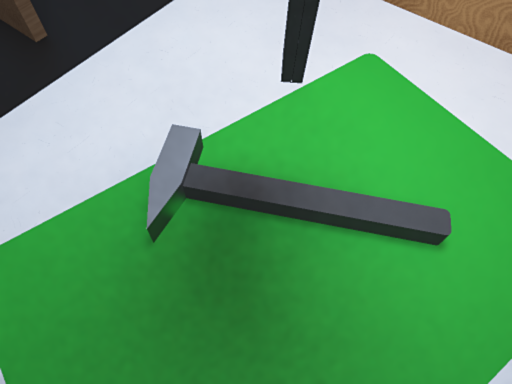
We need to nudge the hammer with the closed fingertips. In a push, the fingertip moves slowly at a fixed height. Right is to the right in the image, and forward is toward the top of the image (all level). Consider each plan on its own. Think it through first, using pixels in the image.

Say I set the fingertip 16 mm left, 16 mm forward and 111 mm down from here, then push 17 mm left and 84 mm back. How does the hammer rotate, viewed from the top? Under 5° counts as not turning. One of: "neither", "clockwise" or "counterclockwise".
Center of mass: (191, 176)
Path: (260, 156) to (238, 244)
Looking along the push, its line passes 54 mm left of the center of mass.
Pushing on the left turns it clockwise.
Answer: clockwise

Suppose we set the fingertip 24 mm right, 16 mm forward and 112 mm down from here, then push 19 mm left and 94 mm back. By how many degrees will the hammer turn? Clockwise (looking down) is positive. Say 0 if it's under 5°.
Center of mass: (191, 176)
Path: (305, 157) to (288, 258)
Looking along the push, its line passes 93 mm left of the center of mass.
Pushing on the left turns it clockwise.
Answer: 38

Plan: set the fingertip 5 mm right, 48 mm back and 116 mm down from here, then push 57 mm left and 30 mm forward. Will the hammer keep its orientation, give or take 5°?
Center of mass: (191, 176)
Path: (286, 224) to (217, 191)
Looking along the push, its line passes 1 mm left of the center of mass.
The fingertip meets that side 74° from head-on, so it slides along it, and the force ends up right of the center of mass.
That turns it counterclockwise.
Answer: No
